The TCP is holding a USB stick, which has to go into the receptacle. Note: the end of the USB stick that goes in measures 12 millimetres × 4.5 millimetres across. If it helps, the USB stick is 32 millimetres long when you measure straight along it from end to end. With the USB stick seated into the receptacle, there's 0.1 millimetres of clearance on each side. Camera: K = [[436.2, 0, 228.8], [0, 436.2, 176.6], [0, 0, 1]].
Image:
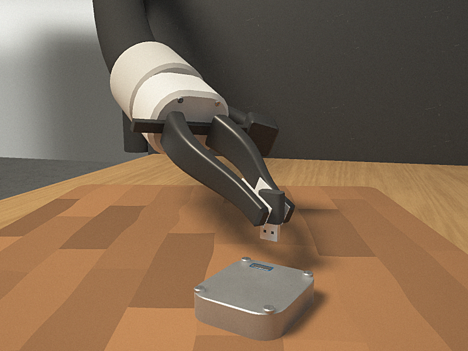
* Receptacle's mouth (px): (261, 267)
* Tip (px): (269, 239)
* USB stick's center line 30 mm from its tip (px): (271, 193)
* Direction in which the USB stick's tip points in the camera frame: [-0.01, 0.98, 0.22]
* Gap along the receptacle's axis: 9.2 mm
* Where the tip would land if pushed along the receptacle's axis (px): (269, 253)
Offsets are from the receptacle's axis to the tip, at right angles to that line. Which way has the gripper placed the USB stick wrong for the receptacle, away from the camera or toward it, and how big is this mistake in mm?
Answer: Away from the camera, 23.6 mm.
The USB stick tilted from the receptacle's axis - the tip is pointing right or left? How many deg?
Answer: Left, 1.0°
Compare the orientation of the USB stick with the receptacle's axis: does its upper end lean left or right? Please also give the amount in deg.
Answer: Right, 1.0°
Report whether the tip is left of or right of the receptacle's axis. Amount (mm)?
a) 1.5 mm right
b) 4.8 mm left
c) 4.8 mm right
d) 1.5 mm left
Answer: c
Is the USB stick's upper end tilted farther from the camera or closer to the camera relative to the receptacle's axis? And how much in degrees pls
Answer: Closer, 1.6°
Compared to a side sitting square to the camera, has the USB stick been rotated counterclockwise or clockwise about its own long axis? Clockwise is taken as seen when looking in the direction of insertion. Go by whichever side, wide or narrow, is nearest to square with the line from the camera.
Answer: Clockwise
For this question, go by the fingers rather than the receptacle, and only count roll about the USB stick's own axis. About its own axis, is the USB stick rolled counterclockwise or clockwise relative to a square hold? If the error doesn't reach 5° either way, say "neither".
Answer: Counterclockwise
